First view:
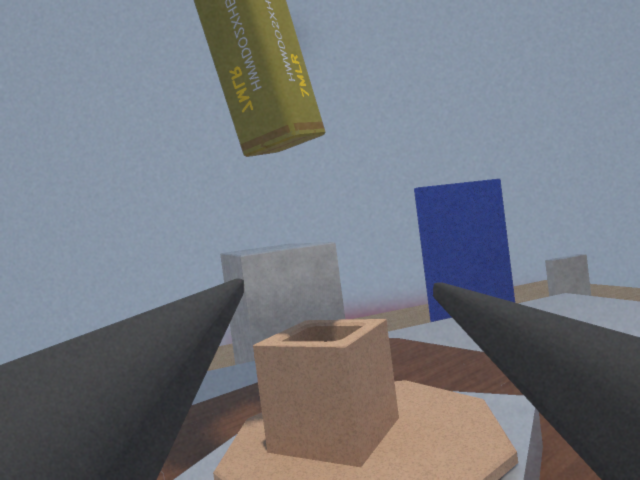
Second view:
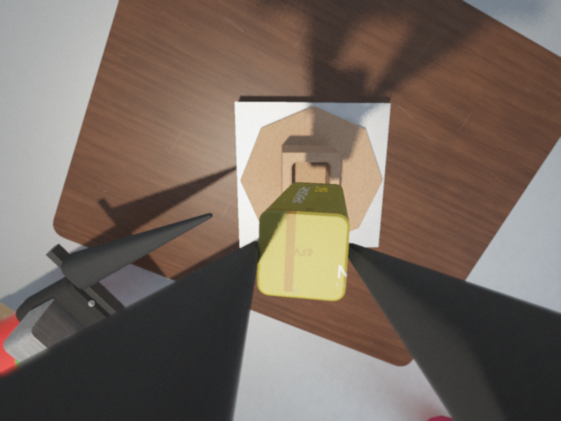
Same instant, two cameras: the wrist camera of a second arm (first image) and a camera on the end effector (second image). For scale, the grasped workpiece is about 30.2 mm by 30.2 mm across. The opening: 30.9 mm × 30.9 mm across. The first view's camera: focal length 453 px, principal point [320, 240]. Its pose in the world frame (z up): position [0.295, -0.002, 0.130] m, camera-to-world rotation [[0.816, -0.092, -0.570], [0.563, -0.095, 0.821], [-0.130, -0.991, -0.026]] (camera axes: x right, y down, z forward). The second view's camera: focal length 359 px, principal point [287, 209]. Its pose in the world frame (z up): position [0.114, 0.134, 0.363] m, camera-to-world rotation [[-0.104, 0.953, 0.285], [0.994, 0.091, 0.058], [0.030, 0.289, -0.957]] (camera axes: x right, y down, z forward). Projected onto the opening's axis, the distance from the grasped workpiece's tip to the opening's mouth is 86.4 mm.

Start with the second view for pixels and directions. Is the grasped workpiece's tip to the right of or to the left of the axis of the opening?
Left
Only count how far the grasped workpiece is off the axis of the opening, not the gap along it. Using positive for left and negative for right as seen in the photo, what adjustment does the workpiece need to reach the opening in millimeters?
-6 mm
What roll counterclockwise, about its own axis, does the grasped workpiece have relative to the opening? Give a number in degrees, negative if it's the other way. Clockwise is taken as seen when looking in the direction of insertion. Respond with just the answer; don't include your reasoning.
-1
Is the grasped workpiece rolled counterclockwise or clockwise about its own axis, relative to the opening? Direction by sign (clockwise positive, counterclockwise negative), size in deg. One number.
+1
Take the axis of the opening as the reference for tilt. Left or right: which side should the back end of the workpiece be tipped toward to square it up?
Right
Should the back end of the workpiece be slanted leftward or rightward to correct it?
It should be slanted rightward.
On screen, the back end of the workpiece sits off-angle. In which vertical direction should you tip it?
Down
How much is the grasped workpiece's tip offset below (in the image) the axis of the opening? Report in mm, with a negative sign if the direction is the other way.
-3
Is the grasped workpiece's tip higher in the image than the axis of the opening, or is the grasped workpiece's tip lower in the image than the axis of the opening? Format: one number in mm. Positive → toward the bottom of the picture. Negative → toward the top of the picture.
-3
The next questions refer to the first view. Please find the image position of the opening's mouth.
[322, 331]
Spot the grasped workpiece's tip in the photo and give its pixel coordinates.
[286, 145]
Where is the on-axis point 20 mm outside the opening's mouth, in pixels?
[316, 288]
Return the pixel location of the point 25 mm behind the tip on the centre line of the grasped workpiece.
[269, 90]
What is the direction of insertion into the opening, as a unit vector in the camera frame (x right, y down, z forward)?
[0.13, 0.99, 0.03]
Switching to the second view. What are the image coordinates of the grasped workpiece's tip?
[315, 209]
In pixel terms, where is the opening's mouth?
[310, 181]
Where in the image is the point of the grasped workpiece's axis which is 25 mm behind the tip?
[312, 218]
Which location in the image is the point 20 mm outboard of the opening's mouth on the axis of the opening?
[313, 187]
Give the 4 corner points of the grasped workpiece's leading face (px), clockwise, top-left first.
[291, 183], [342, 185], [338, 235], [289, 231]
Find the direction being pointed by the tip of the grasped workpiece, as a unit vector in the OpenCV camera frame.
[0.13, -0.18, 0.97]
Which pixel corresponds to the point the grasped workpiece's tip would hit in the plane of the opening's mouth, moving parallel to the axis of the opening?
[303, 178]
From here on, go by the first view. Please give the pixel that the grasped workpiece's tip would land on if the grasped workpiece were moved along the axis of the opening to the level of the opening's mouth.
[311, 334]
